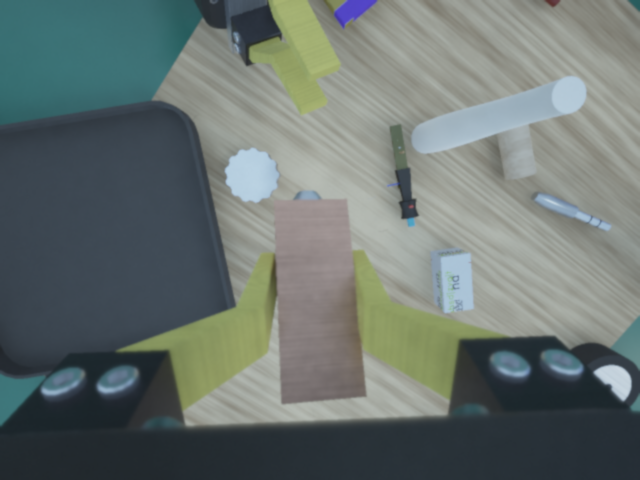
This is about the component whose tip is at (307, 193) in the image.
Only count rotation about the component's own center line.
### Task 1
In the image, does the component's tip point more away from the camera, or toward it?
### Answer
away
